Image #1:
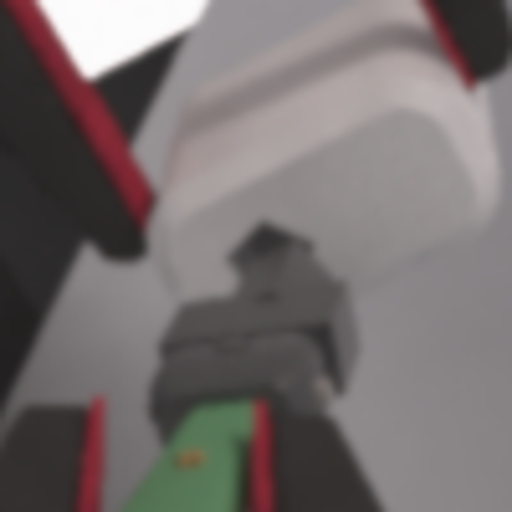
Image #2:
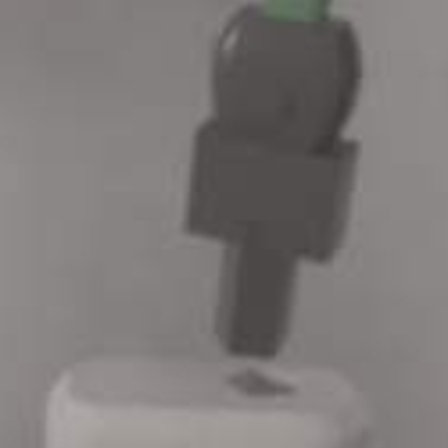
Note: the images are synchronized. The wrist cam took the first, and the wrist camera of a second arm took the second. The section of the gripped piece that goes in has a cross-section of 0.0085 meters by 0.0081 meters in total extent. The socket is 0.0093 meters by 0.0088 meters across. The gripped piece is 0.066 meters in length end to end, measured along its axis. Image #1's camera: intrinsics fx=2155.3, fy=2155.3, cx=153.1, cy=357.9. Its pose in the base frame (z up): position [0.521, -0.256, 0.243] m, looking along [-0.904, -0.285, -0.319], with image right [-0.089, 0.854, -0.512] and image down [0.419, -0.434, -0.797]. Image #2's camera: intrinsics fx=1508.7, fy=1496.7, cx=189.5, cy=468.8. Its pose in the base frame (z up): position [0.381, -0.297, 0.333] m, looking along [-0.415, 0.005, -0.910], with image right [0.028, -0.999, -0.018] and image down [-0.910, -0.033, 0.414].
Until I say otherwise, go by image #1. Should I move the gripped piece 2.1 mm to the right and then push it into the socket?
Not yet. That move goes the wrong way. Swing the gripped piece's tail end 7 degrees to the right and 2 degrees further from the camera, pivoting on its tip. Roll it 18 degrees anticlockwise, as seen from its tail end. Move the gripped piece 2.1 mm to the left. Then guide it straight in.
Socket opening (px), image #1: (271, 264)
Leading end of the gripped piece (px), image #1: (291, 280)
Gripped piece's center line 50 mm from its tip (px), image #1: (196, 490)
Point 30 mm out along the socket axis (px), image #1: (256, 390)
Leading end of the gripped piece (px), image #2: (250, 343)
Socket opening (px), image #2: (265, 382)
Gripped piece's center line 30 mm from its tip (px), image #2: (285, 80)
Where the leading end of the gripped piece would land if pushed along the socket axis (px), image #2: (248, 378)
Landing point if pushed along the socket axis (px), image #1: (292, 265)
